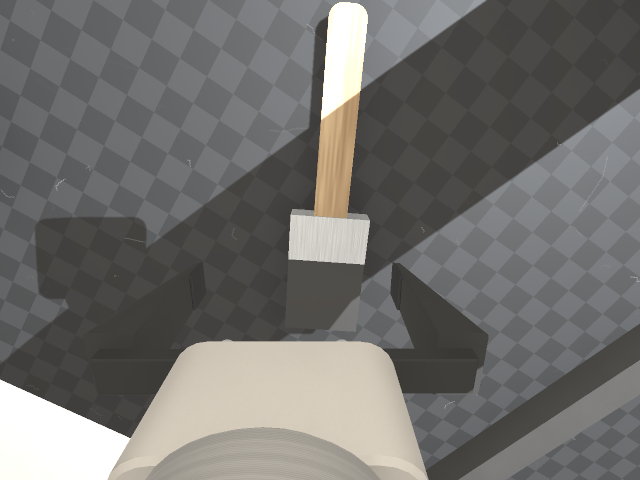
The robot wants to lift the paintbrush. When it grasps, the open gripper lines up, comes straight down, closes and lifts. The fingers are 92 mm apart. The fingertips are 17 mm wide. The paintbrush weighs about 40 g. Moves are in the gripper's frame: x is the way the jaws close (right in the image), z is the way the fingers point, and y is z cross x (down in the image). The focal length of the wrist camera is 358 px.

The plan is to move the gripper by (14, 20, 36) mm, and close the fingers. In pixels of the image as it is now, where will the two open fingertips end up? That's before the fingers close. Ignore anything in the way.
(249, 283) and (401, 283)

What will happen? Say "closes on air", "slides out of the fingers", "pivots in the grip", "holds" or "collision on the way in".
holds

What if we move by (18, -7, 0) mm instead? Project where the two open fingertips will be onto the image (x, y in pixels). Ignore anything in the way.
(239, 265) and (428, 265)

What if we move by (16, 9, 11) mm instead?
(242, 284) and (415, 284)
